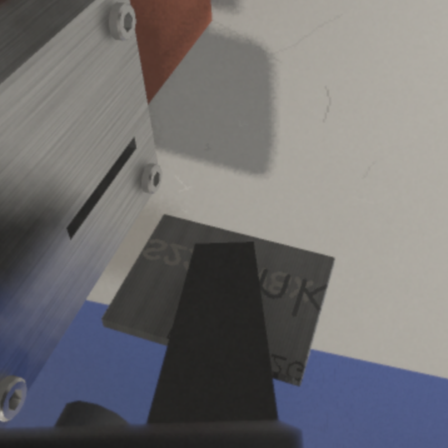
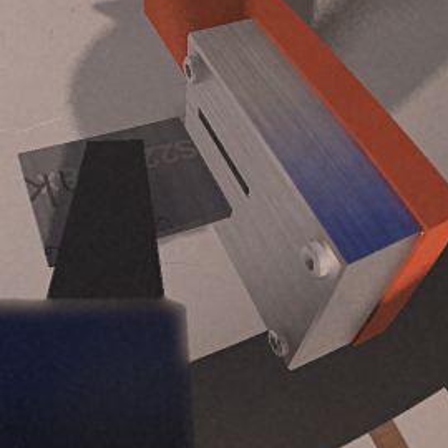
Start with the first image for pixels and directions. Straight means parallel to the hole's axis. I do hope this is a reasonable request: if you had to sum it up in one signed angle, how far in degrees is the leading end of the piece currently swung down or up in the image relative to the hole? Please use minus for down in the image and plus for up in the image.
+2°

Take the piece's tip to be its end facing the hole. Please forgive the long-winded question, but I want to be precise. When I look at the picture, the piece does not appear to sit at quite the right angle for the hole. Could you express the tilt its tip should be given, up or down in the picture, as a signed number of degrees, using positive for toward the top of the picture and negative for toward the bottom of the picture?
-2°

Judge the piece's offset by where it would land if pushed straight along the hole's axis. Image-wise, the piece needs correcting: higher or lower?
Higher

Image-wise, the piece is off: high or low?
Low

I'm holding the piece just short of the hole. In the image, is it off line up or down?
down

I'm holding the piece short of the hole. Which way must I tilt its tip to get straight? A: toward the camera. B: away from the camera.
B
